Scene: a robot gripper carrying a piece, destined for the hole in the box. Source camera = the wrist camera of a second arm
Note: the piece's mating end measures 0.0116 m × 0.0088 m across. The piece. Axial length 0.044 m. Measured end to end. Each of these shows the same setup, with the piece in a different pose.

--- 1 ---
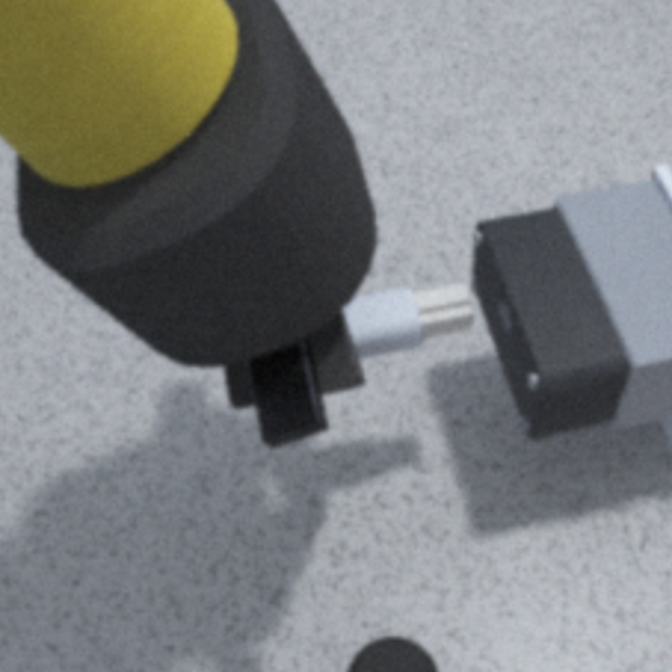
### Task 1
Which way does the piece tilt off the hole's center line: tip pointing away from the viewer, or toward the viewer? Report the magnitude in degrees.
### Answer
0°
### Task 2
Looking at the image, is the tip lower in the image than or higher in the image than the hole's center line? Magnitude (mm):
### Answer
Higher, 5 mm
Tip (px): (467, 306)

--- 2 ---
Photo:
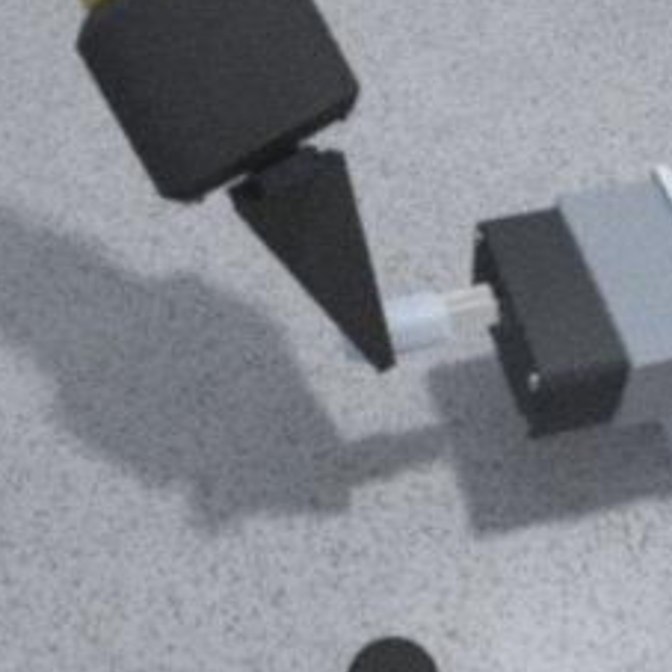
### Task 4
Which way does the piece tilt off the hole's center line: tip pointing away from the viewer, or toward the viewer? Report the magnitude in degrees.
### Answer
Away, 1°
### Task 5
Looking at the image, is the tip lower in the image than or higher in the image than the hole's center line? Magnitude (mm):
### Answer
Higher, 4 mm
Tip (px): (491, 304)

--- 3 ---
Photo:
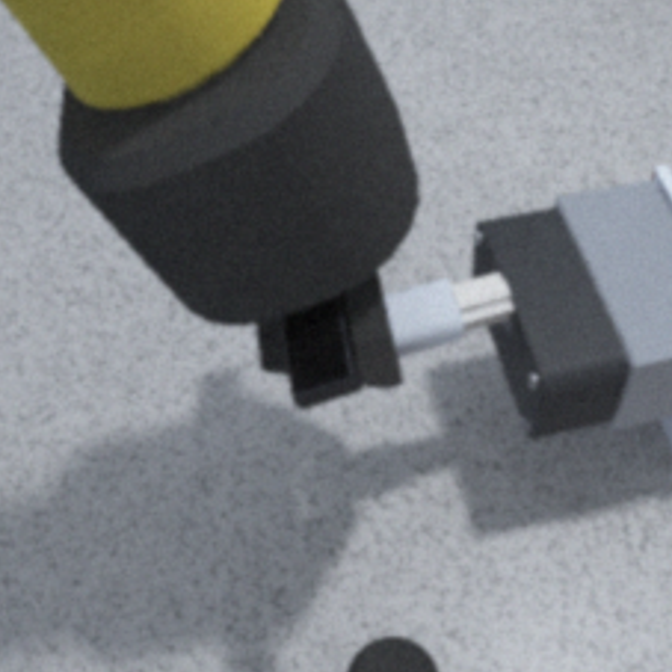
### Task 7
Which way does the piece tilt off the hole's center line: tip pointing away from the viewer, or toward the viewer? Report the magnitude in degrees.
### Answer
Away, 2°
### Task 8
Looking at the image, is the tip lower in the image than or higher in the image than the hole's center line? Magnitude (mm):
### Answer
Higher, 5 mm
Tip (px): (504, 295)

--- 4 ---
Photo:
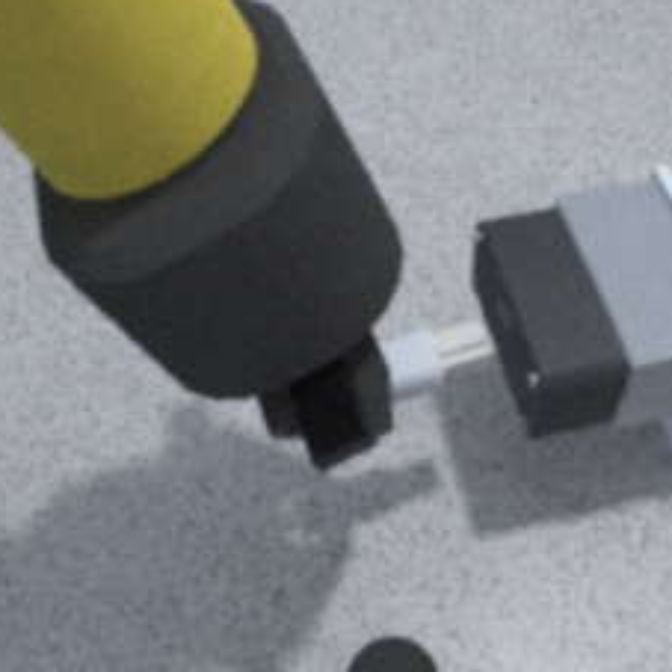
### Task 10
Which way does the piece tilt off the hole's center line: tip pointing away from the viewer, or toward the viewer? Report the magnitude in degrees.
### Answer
Away, 4°
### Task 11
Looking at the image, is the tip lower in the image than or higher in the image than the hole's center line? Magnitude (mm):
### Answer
Lower, 6 mm
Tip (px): (485, 342)
